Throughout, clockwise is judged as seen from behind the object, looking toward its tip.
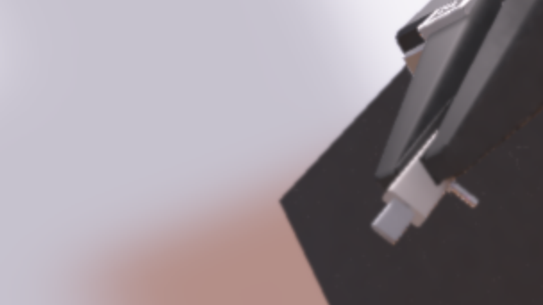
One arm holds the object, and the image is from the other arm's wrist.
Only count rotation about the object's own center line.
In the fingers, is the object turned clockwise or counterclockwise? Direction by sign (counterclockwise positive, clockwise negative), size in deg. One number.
-23
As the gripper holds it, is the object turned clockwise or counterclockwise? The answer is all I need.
Clockwise
